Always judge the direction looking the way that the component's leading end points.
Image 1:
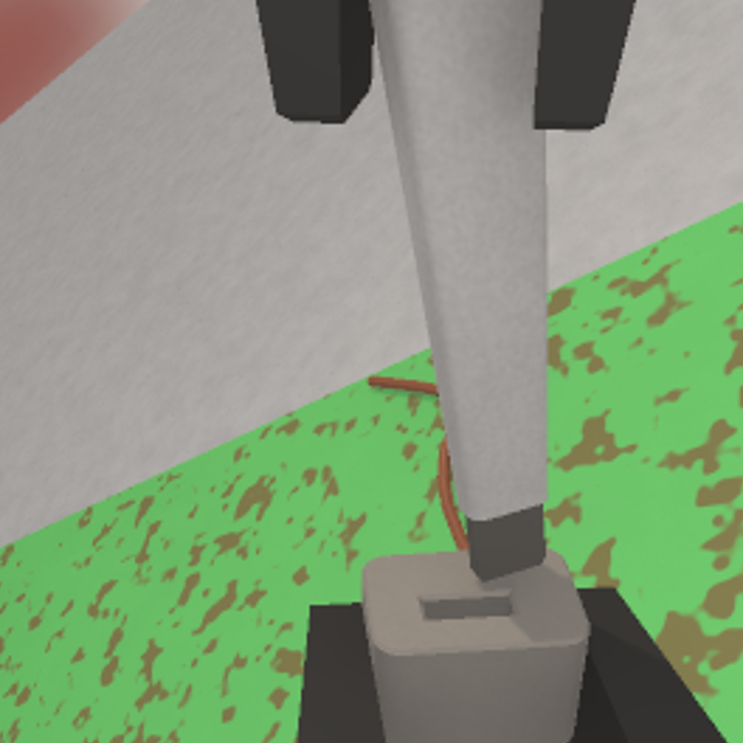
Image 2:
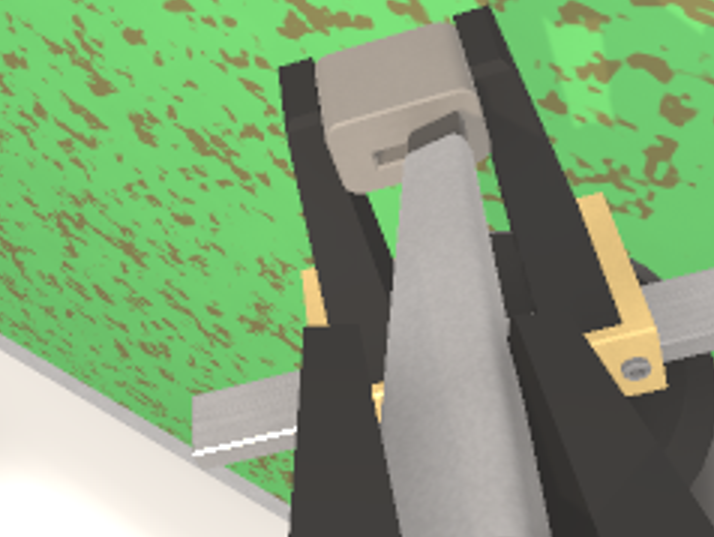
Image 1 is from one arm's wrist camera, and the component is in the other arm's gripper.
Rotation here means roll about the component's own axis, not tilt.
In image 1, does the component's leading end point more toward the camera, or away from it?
away
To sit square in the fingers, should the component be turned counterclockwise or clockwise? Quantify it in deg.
31° clockwise
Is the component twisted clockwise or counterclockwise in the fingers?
counterclockwise
